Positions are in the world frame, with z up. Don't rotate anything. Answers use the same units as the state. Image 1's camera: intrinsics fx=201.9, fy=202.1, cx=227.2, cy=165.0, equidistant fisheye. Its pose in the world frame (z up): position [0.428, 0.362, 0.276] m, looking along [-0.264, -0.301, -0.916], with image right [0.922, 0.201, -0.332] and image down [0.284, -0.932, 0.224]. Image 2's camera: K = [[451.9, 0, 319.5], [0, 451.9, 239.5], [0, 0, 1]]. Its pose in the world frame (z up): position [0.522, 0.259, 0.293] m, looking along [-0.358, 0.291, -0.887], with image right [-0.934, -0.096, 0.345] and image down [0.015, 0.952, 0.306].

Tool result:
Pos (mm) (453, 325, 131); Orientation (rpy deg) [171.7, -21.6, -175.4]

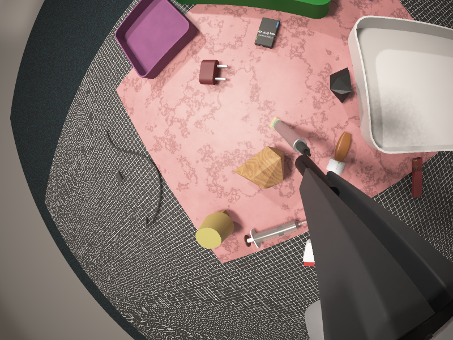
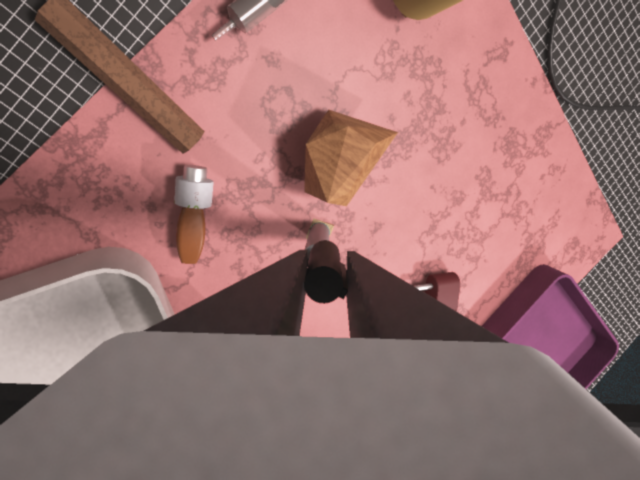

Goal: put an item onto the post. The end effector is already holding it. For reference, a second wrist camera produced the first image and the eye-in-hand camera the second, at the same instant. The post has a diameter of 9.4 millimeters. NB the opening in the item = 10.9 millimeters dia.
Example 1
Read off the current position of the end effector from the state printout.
(453, 325, 131)

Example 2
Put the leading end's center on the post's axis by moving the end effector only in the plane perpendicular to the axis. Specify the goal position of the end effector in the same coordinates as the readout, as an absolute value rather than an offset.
(458, 332, 130)
